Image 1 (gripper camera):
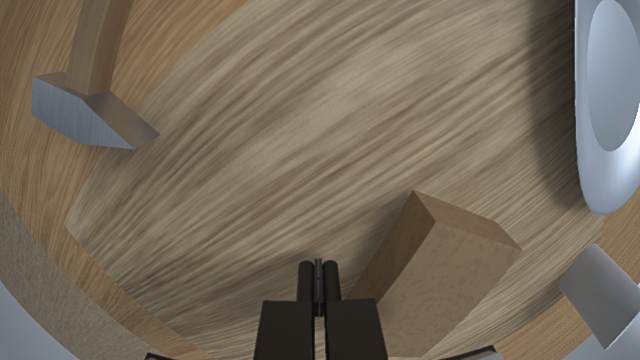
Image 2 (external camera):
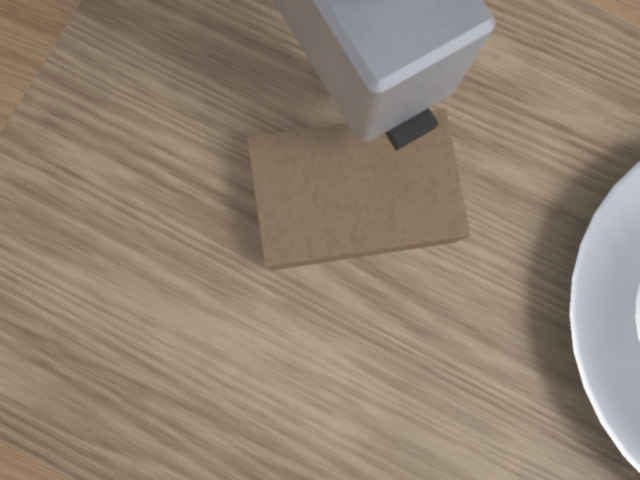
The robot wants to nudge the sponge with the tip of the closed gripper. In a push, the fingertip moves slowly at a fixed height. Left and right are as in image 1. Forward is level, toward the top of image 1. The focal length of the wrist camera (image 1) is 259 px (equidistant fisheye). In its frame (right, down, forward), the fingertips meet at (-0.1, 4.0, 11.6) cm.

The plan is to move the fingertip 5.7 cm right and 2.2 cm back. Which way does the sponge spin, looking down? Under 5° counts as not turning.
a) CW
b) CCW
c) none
c
